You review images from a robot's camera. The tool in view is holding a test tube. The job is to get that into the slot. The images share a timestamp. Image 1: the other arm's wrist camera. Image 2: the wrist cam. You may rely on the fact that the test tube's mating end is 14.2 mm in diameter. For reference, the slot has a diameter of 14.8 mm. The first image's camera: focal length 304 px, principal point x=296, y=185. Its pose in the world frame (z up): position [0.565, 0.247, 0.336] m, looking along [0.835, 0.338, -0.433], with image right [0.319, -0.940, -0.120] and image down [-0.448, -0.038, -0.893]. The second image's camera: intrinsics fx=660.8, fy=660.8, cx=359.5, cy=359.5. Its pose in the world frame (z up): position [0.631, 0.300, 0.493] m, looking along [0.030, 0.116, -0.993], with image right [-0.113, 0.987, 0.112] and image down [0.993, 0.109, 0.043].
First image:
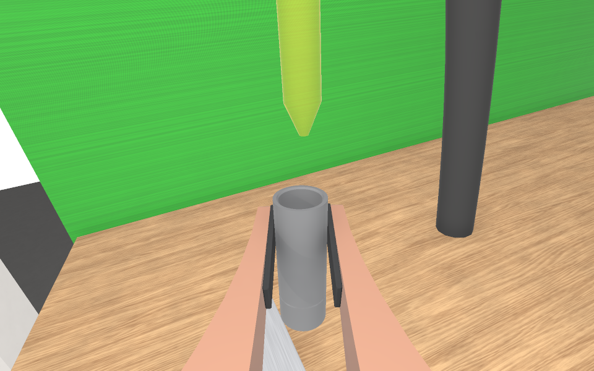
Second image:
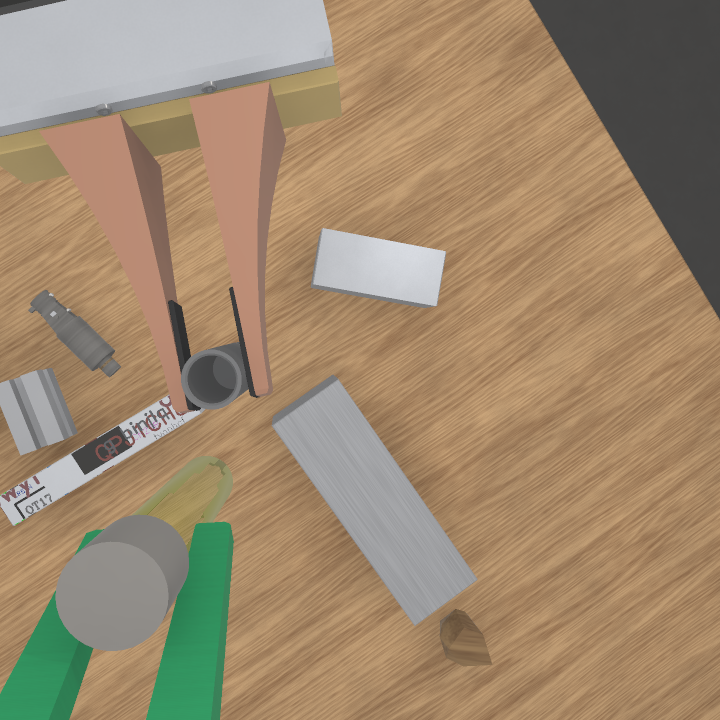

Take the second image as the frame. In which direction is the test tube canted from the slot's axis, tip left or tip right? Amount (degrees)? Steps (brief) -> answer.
Tip at x=214, y=471
50 mm back along its center line: x=172, y=522
If it were straight, that would be at x=168, y=528
The difference has a component of 4.8 px right
At about 4.78 px/mm, that's 4.8 / 4.78 = 1.0 mm
Its rear end leans asin(1.0 / 50) = 1° that way, so its tip points left
So: Left, 1 degree

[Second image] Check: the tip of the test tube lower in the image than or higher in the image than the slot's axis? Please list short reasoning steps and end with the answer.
Tip at x=214, y=471, slot at x=211, y=379
Gap along the axis ≈ 13.9 mm
Pushed straight in, it lands at x=223, y=461
Its miss has a component of 81.4 px down in the image
Scale that way ≈ 3.24 px/mm
Offset = 81.4 / 3.24 = 25.1 mm
So: Lower

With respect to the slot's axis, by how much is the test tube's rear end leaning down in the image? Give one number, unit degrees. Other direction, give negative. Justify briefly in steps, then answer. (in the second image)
Tip at x=214, y=471
50 mm back along its center line: x=172, y=522
If it were straight, that would be at x=168, y=528
The difference has a component of 5.3 px up in the image
At about 4.65 px/mm, that's 5.3 / 4.65 = 1.1 mm
Its rear end leans asin(1.1 / 50) = 1° that way, so its tip points down in the image
So: -1
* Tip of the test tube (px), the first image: x=303, y=135
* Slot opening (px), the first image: x=300, y=197
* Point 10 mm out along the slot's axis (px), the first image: x=299, y=169
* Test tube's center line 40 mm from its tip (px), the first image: x=298, y=17
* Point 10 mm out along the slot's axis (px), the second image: x=204, y=383
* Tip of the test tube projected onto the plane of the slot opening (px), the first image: x=304, y=168

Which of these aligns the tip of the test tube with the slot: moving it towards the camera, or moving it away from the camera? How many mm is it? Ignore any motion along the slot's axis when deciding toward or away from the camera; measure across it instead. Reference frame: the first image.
Towards, 25.3 mm

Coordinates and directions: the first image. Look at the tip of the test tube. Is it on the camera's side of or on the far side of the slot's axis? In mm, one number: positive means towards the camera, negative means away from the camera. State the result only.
-25.3
